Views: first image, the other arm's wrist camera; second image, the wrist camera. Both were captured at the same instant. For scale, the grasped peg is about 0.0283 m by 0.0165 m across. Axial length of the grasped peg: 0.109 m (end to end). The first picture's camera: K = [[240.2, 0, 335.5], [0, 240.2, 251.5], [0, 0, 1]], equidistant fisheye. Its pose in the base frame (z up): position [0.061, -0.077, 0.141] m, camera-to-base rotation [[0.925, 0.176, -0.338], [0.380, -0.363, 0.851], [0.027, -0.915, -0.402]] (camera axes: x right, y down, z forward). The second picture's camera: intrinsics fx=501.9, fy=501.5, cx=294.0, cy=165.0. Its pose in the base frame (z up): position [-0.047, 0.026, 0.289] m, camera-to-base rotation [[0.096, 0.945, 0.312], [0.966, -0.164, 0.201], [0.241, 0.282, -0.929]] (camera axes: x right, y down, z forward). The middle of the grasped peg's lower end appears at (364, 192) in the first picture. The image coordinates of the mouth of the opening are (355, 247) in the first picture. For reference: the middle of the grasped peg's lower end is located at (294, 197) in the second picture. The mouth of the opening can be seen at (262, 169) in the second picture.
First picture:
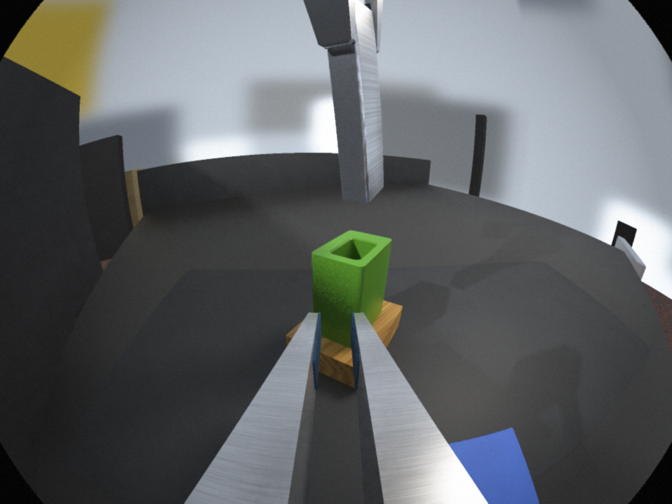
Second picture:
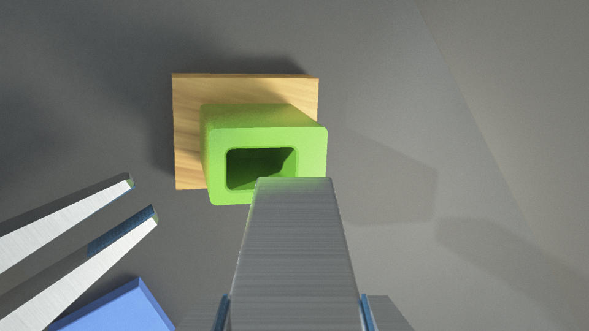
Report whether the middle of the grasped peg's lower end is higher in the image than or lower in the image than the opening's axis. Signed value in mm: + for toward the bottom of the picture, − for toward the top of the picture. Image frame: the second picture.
1.3
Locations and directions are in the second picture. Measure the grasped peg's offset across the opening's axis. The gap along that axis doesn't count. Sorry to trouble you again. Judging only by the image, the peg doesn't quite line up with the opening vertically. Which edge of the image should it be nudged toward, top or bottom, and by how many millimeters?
Top, 1.3 mm
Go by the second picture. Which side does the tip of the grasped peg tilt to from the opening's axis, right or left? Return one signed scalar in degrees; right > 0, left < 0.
14
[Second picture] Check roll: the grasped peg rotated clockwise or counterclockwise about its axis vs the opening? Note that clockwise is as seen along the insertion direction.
counterclockwise
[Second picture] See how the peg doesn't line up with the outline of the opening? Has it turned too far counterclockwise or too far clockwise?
counterclockwise
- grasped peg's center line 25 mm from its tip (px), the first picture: (361, 151)
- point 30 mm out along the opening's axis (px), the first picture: (357, 199)
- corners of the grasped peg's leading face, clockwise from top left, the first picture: (341, 199), (360, 183), (384, 185), (368, 203)
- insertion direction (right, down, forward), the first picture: [-0.03, 0.92, 0.40]
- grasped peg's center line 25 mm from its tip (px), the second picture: (294, 223)
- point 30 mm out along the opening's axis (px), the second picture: (276, 192)
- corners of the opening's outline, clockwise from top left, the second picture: (226, 149), (297, 147), (295, 188), (226, 191)
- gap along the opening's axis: 34.0 mm
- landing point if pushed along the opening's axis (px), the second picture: (275, 171)
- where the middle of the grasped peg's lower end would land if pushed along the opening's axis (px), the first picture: (360, 244)
